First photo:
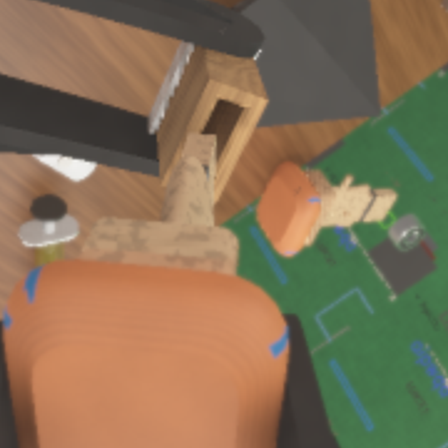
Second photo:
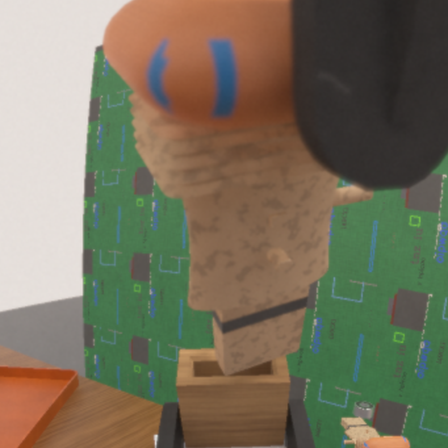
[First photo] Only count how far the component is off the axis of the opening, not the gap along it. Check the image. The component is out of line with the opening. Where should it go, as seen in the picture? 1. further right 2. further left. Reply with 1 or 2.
1
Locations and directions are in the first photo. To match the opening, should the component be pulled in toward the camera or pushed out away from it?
Pulled in
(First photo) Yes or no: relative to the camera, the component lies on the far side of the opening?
Yes
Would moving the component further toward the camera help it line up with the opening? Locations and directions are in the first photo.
Yes
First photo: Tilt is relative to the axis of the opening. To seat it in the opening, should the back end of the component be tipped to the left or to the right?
right
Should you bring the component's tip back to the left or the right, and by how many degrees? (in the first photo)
The left, 10°
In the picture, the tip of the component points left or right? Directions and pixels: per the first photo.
right
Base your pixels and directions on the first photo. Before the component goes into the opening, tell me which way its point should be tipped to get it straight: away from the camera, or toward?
Toward
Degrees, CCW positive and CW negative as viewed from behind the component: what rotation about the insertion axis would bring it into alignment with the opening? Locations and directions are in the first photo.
-21°
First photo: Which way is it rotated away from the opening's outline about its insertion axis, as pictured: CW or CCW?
CCW
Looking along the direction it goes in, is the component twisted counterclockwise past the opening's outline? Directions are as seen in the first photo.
Yes.
